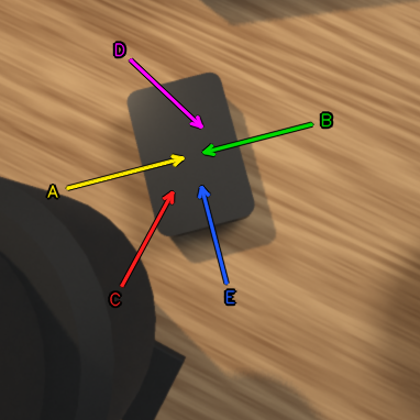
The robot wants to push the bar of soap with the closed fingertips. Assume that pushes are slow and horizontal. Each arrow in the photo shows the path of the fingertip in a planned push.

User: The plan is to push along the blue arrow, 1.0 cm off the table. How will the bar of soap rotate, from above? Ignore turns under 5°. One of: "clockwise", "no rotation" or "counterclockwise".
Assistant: no rotation
